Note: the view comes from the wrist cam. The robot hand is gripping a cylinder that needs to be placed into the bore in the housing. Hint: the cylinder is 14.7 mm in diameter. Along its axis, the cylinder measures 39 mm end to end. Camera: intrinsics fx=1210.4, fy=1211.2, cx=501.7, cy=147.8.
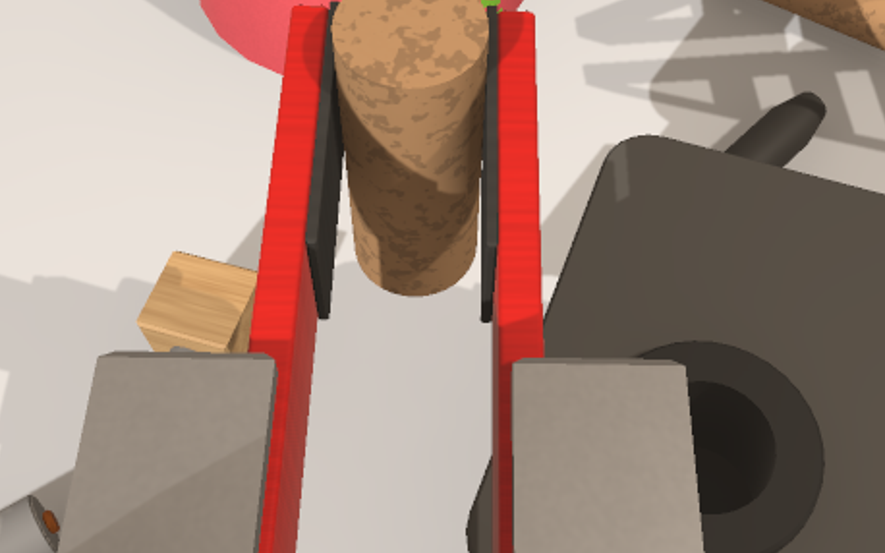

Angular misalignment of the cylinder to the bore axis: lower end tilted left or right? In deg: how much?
left, 5°

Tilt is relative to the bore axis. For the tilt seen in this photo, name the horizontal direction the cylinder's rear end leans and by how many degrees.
Right, 5°

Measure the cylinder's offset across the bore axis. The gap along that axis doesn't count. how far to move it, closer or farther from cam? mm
closer, 24.8 mm

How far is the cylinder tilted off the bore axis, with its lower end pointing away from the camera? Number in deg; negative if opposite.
0
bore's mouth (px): (705, 445)
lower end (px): (416, 242)
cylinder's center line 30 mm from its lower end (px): (412, 88)
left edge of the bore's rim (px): (635, 446)
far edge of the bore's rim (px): (699, 381)
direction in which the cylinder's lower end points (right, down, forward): [-0.04, 0.58, 0.82]
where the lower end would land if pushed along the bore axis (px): (417, 252)
